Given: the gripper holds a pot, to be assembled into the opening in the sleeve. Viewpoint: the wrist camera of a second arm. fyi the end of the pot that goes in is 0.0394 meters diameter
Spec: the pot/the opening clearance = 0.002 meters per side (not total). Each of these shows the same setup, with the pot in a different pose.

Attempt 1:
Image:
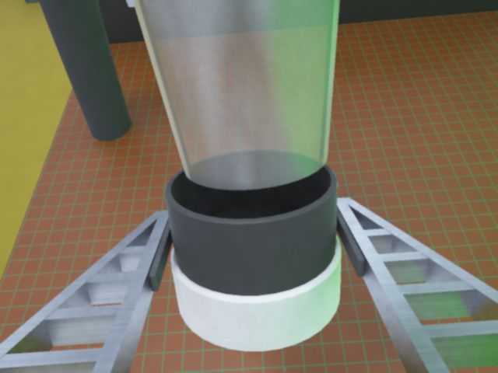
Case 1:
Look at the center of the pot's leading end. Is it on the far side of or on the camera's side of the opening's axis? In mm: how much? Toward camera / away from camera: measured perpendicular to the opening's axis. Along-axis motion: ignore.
far side, 4 mm

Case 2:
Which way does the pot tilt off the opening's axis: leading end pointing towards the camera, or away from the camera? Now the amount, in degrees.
towards, 1°
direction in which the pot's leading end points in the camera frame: [0.11, 0.91, 0.40]

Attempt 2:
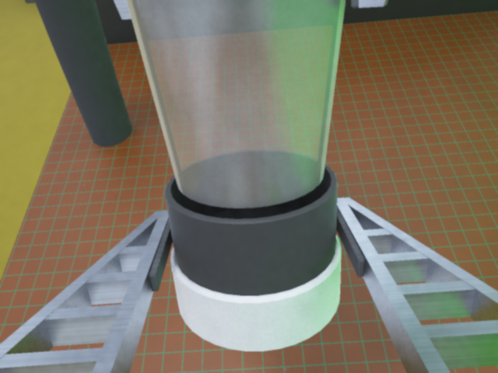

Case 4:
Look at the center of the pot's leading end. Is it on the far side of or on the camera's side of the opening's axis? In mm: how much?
0 mm

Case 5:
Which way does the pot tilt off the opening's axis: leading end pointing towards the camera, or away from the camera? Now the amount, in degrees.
0°
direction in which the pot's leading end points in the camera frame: [0.07, 0.90, 0.42]

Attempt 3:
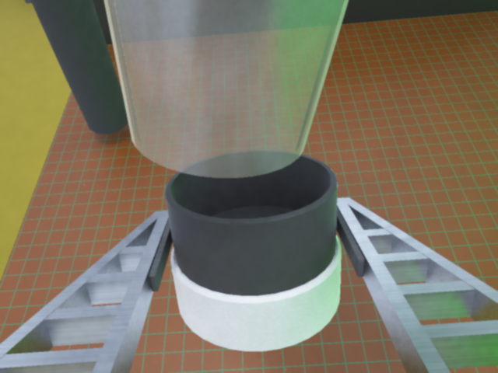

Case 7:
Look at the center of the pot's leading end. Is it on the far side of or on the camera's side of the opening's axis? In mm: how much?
camera's side, 11 mm

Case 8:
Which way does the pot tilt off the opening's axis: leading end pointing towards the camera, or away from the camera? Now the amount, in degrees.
away, 9°
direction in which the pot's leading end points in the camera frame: [-0.08, 0.83, 0.55]

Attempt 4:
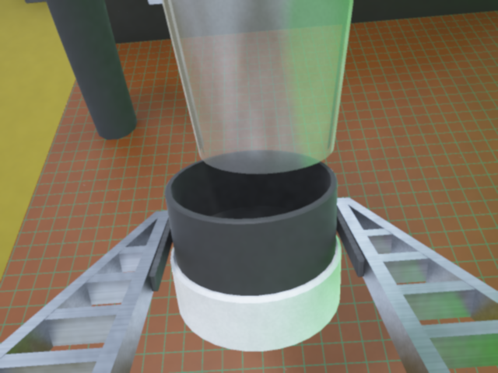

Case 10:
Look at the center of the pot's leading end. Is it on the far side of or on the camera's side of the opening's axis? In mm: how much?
far side, 13 mm

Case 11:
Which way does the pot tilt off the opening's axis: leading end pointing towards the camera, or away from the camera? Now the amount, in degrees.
0°
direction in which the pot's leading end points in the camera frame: [0.07, 0.90, 0.43]
